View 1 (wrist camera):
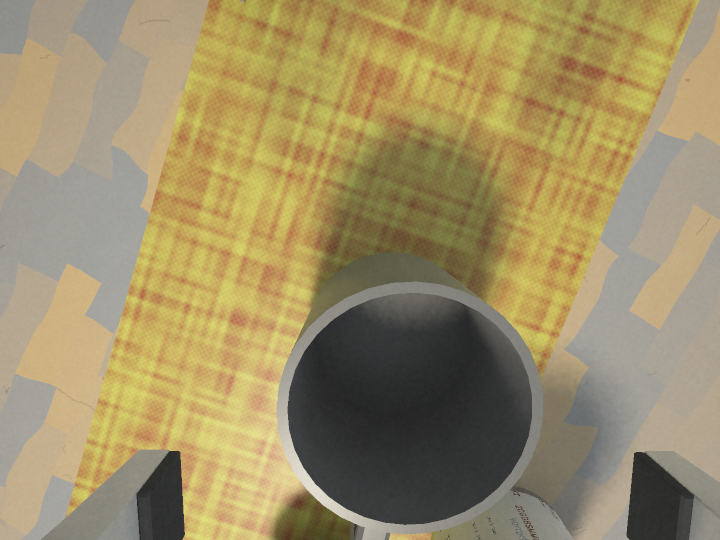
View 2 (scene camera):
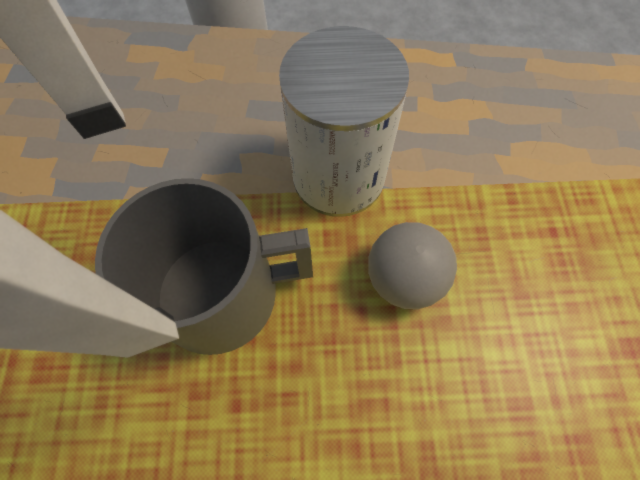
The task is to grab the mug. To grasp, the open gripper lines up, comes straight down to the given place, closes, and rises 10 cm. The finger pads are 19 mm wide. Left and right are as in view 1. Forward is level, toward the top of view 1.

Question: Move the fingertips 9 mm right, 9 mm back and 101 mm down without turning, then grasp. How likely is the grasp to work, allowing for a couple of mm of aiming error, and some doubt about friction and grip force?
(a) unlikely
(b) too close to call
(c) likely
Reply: b
